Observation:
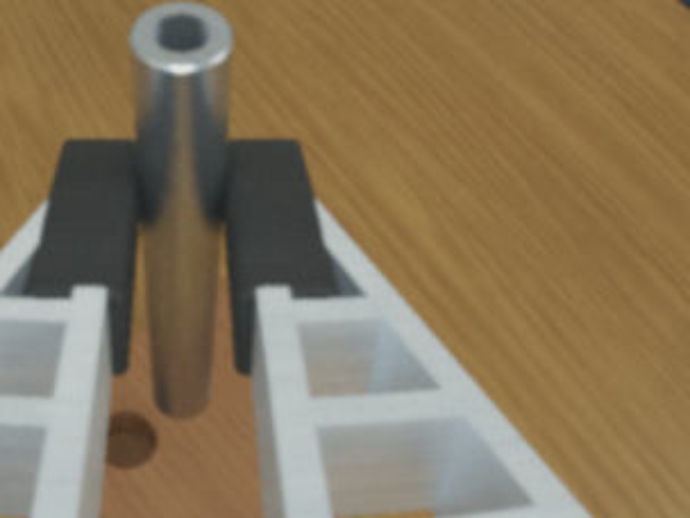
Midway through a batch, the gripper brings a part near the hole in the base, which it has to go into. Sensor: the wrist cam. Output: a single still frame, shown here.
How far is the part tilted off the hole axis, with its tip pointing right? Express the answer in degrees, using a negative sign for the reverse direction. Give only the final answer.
1.3
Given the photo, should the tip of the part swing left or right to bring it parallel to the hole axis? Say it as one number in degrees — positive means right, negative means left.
-1.3
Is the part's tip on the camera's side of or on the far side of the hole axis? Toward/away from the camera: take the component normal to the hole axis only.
Far side
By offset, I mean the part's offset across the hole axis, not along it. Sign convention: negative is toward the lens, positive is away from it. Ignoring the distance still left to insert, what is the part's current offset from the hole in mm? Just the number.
5.0
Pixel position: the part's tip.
(181, 393)
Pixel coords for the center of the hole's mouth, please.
(124, 438)
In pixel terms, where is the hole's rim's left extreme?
(93, 438)
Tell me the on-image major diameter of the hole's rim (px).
63
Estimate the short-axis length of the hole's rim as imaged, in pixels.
56
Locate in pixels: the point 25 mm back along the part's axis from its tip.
(181, 334)
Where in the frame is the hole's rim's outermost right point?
(156, 438)
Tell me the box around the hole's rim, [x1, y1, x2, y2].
[93, 410, 156, 466]
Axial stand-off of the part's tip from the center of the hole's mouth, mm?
11.8 mm
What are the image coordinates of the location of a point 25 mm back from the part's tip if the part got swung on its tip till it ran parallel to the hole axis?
(184, 334)
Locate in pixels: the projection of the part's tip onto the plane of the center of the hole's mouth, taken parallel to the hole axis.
(180, 416)
